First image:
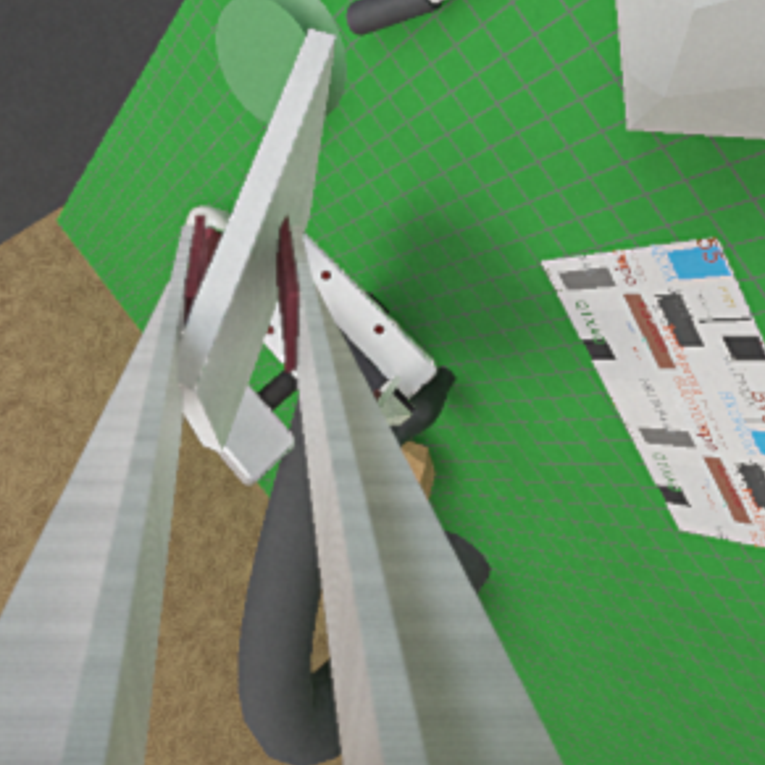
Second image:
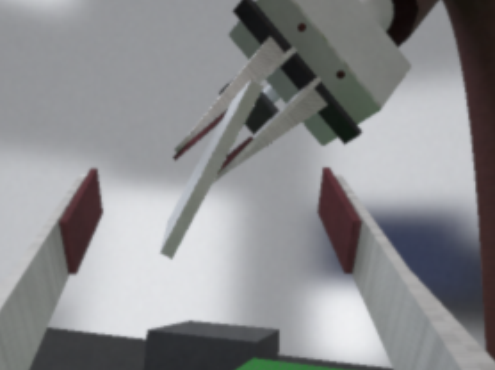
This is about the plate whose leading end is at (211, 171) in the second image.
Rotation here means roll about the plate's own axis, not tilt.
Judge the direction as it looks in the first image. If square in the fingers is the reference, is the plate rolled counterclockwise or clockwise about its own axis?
Clockwise
